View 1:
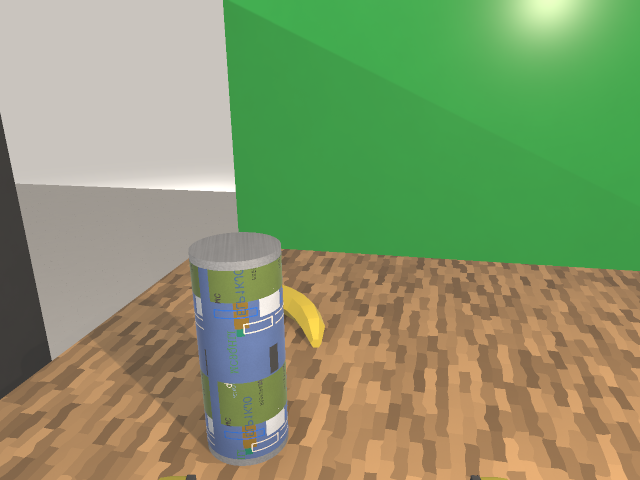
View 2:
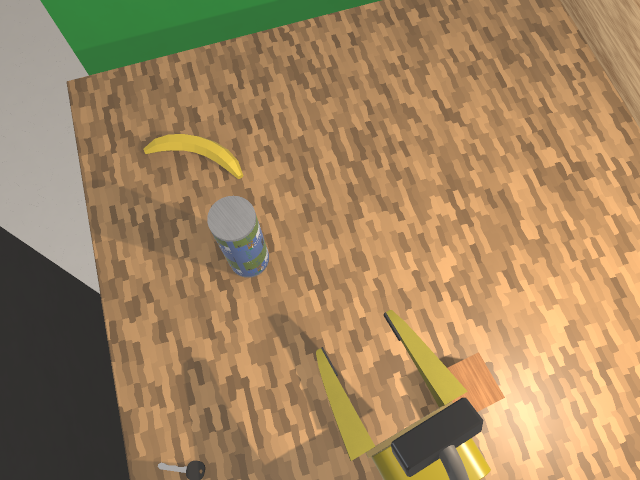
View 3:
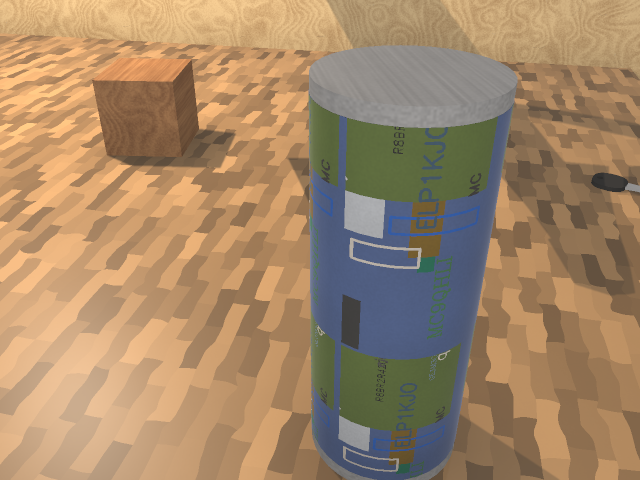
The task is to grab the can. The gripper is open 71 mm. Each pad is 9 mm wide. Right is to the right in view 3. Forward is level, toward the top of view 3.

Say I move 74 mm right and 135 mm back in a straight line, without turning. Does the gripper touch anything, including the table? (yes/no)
no
